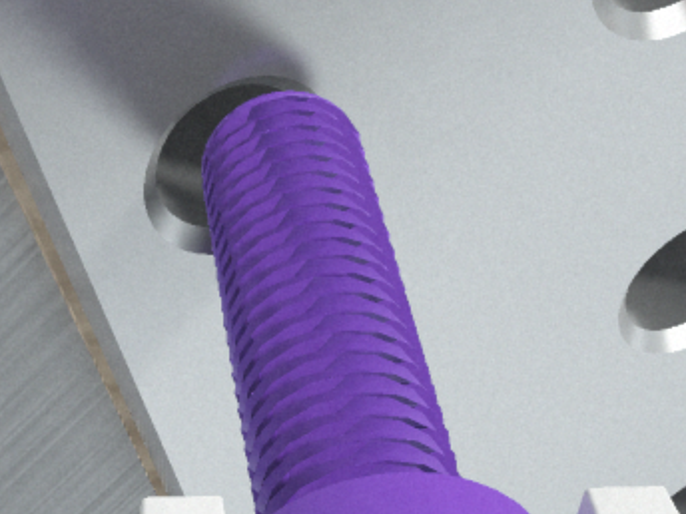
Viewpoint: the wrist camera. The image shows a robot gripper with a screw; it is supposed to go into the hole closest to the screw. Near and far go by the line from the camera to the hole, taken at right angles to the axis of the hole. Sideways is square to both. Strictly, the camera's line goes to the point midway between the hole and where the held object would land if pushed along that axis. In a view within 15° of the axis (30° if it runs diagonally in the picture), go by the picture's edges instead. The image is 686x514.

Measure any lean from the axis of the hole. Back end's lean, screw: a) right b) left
b

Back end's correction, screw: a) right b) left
a

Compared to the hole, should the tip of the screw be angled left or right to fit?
Left.

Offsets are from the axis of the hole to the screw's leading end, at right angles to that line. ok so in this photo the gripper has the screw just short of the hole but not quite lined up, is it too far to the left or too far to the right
too far to the right

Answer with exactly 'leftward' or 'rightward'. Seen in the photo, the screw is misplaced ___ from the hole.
rightward

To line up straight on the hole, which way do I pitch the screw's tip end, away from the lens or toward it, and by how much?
Toward the lens, 11°

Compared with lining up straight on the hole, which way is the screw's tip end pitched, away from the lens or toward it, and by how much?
Away from the lens, 11°

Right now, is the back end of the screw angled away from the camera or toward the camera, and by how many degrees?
Toward the camera, 11 degrees
